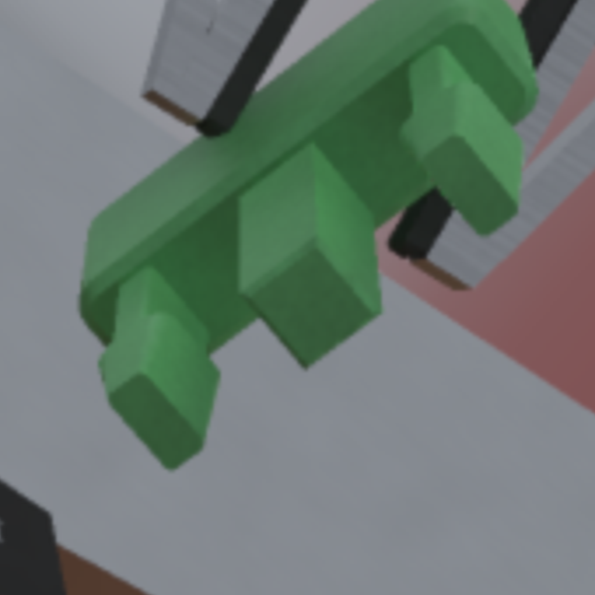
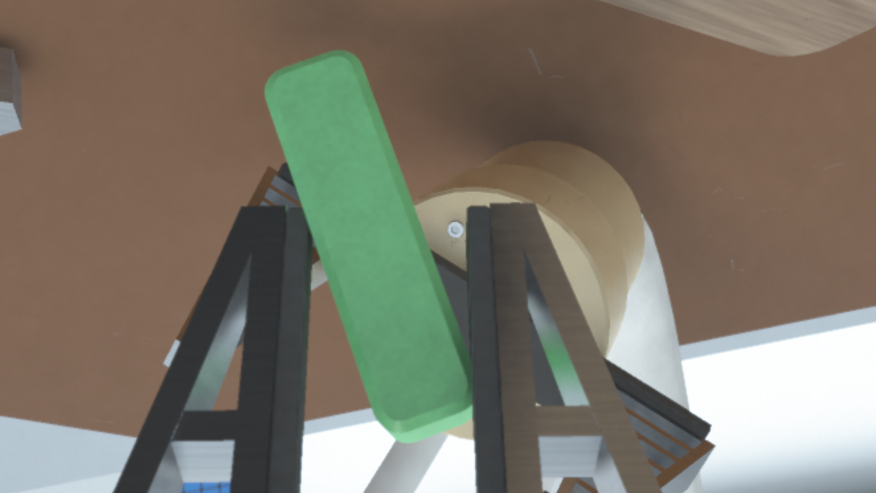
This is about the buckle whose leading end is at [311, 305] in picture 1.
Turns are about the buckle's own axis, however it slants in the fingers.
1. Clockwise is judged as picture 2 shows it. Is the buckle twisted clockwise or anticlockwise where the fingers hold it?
Anticlockwise

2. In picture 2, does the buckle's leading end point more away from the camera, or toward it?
Away
